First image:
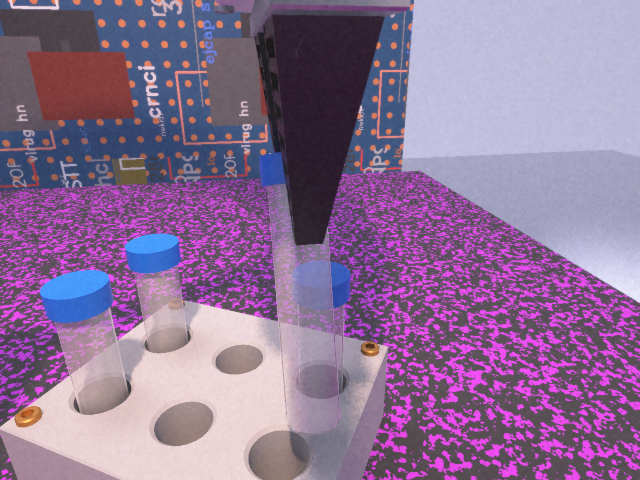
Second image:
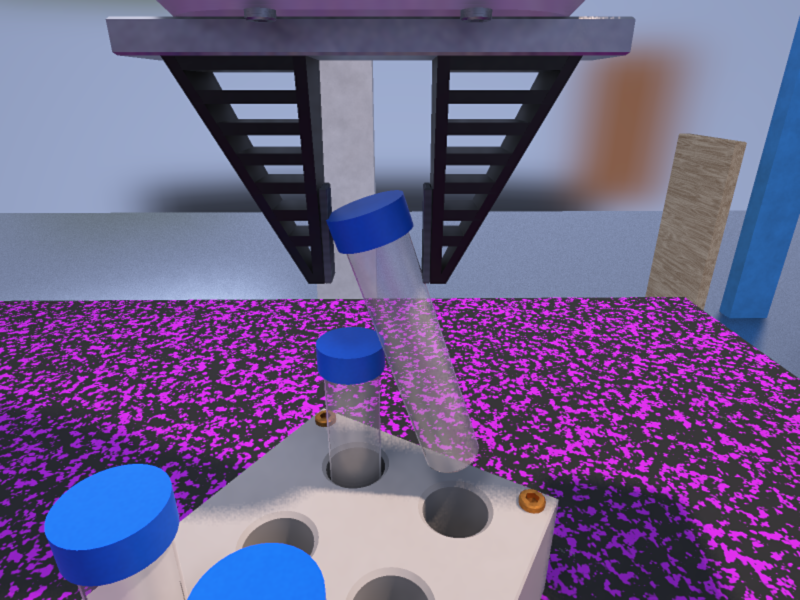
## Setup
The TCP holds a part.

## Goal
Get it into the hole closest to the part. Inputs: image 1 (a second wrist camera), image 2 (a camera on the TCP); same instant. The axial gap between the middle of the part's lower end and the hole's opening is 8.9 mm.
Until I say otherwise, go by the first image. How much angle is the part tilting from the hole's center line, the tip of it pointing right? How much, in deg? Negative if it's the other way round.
+3

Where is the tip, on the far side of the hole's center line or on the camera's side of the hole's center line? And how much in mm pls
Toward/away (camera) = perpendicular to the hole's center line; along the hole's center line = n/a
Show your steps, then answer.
The first image: tip at (313, 421), hole at (279, 451)
The second image: tip at (452, 454), hole at (455, 507)
Let g be the gap along the axis, d the offset away from the first image's camera, and s the offset to the right in the first image
s ≈ 9.4 mm
In the first image it looks 6.3 mm out along the axis: 0.66 g + 0.75 d - 0.04 s = 6.3
In the second image it looks -1.5 mm across the axis (right is positive): -1.0 d - 0.05 s = -1.5
Solving: g = 8.9 mm, d = 1.0 mm
So: 1.0 mm to the far side

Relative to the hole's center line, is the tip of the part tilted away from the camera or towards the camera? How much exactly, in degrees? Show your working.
If it were straight, the part would be seen about 44° from end-on
It's seen about 62° from end-on
Its back end leans 62 - 44 = 18° away from the camera, so its tip points towards the camera
So: 18° towards

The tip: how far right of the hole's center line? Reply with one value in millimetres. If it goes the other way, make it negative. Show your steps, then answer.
Tip at (313, 421), hole at (279, 451)
Gap along the axis ≈ 8.9 mm
Pushed straight in, it lands at (313, 446)
Its miss has a component of 34.6 px right
Scale that way ≈ 3.7 px/mm
Offset = 34.6 / 3.7 = 9.4 mm
So: +9.4
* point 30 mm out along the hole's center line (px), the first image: (274, 361)
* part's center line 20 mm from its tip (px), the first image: (308, 348)
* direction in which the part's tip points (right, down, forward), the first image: [0.07, 0.99, 0.09]
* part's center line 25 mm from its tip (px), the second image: (425, 377)
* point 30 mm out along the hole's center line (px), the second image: (461, 408)
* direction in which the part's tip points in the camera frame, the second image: [0.31, 0.87, 0.39]
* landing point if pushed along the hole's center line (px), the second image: (451, 480)

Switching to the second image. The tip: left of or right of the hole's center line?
left

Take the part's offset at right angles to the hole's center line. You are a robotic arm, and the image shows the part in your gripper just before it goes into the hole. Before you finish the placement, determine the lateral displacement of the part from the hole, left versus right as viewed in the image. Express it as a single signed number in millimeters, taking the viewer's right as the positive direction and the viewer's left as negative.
-1.4 mm
